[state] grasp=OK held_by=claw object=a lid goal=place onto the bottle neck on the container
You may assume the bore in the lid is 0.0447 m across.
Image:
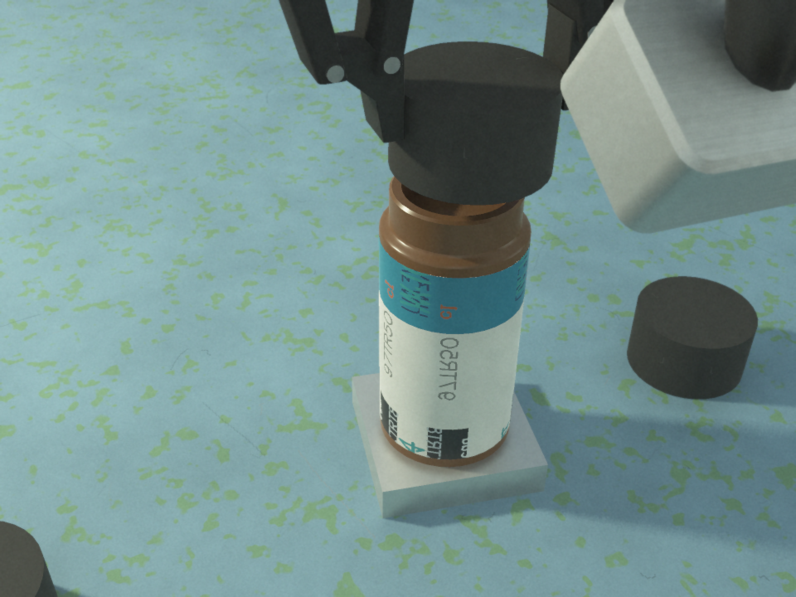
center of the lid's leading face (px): [470, 162]

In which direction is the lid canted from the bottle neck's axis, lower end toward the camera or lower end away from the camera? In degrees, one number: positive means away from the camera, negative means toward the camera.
-0.2
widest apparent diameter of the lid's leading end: 164 px
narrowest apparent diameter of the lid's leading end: 80 px
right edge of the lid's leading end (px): [552, 167]
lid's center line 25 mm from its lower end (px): [475, 84]
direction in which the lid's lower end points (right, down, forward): [-0.02, 0.80, 0.60]

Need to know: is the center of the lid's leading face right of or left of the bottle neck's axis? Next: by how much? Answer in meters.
right, 0.004 m

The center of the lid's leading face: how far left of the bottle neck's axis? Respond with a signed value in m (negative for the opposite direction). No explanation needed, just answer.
-0.004
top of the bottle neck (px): [456, 186]
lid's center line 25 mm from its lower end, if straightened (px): [474, 84]
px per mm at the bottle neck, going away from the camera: 1.6
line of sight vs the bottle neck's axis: 59.7°
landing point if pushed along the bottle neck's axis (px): [467, 202]
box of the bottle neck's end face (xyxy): [392, 154, 522, 221]

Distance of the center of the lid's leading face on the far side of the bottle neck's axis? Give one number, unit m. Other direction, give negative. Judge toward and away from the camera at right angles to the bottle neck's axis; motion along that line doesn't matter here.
-0.009
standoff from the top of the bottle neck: 0.014 m
